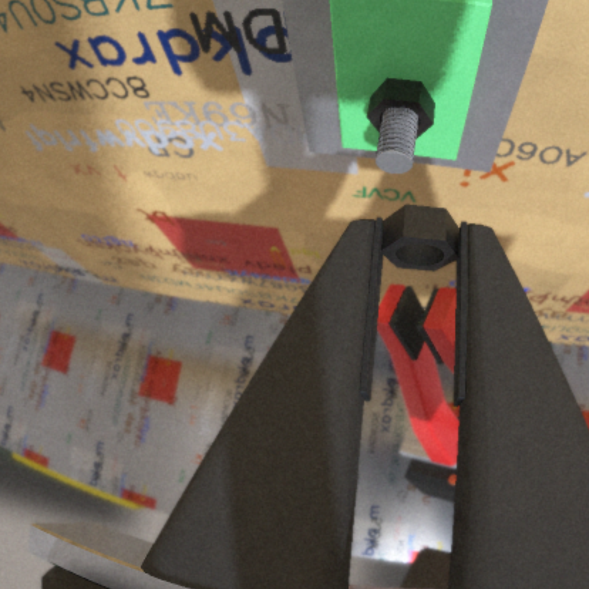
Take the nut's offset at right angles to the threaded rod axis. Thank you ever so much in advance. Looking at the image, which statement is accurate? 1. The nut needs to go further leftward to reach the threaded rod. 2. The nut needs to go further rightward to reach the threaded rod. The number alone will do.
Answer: 1

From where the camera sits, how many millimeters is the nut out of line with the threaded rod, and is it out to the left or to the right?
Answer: 7 mm, to the right

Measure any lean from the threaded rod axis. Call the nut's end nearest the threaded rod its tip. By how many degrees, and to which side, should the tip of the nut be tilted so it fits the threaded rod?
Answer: 3° to the right

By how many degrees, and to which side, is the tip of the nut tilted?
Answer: 3° to the left
